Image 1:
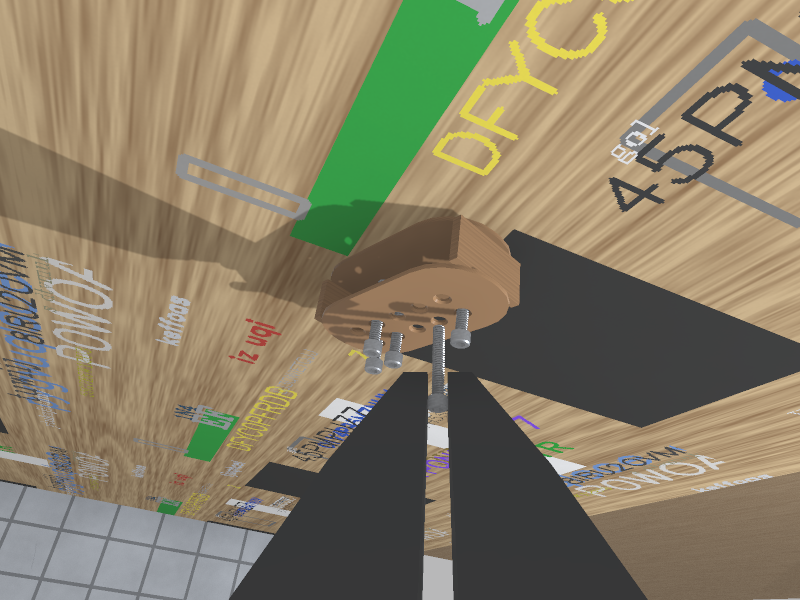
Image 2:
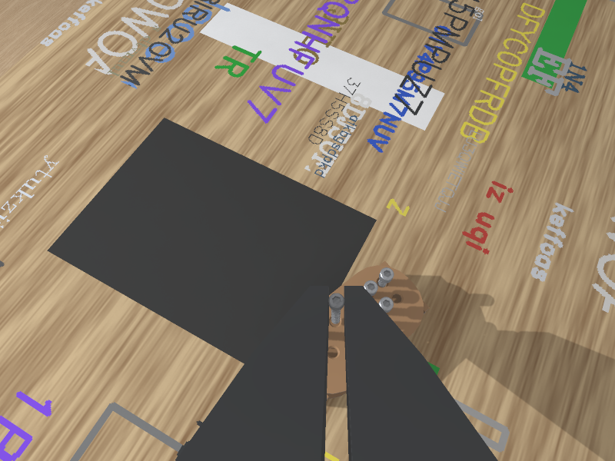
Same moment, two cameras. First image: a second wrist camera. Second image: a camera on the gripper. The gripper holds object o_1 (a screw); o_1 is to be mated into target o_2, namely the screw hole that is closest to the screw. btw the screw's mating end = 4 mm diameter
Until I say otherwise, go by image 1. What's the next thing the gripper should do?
Tilt the screw's tail end 4° left, pivoting on its tip. Then push it straight in.
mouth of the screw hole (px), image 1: [439, 321]
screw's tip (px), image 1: [438, 327]
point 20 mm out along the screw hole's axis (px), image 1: [433, 376]
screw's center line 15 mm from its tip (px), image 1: [438, 369]
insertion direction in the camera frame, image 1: [0.12, -0.85, 0.51]
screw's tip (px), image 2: [335, 319]
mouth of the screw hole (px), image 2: [335, 321]
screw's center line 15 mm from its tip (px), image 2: [336, 310]
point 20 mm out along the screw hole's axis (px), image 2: [339, 308]
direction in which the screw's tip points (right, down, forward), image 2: [0.04, 0.43, 0.90]
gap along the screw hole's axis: 2.4 mm
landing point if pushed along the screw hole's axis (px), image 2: [335, 321]
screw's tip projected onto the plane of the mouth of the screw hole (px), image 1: [439, 321]
